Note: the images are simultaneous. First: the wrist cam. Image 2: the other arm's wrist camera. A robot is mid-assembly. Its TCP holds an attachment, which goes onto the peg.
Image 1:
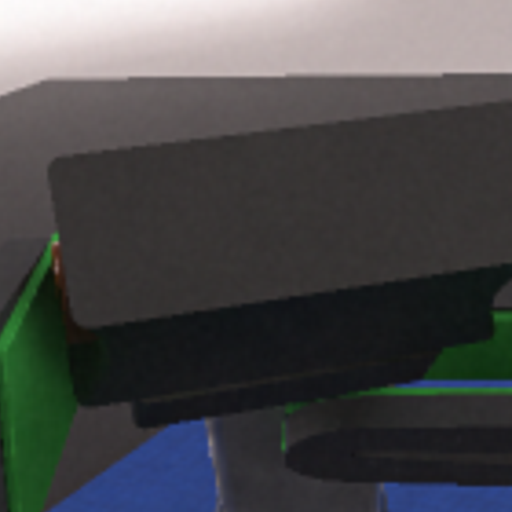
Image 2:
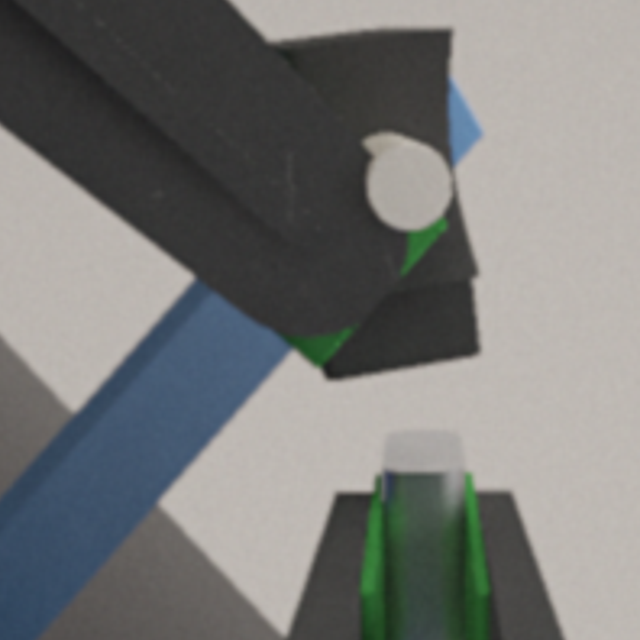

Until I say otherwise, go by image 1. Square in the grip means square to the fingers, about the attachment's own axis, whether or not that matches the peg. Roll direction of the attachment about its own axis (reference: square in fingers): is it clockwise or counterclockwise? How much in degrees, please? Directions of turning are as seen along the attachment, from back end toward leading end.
11° counterclockwise
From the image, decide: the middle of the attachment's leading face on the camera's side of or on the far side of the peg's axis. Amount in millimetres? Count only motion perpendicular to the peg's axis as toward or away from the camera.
4.8 mm to the camera's side
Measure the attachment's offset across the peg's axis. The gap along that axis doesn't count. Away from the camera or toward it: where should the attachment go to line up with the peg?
Away from it
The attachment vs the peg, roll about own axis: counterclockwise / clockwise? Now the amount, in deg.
12° counterclockwise
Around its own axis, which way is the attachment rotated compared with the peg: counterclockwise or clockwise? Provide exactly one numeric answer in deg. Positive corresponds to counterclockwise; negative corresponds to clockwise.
+12
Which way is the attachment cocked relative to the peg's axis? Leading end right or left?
left
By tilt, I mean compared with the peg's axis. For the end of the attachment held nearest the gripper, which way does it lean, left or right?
right
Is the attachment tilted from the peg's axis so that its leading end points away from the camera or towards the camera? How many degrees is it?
7° away
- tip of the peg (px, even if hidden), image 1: (296, 341)
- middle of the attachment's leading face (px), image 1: (268, 332)
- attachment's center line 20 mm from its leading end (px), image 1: (293, 260)
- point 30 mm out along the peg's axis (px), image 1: (291, 204)
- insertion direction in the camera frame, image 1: [-0.03, 0.47, 0.88]
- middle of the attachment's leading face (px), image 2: (378, 335)
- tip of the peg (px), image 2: (423, 449)
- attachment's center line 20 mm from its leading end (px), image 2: (353, 153)
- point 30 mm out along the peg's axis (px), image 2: (421, 173)
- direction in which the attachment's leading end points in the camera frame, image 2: [0.11, 0.93, 0.35]
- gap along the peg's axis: 12.4 mm
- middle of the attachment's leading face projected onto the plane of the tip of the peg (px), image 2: (380, 444)
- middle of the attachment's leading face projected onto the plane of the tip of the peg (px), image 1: (272, 380)
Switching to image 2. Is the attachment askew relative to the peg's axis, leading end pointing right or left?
right
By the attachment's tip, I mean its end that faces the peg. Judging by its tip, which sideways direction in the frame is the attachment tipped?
Right
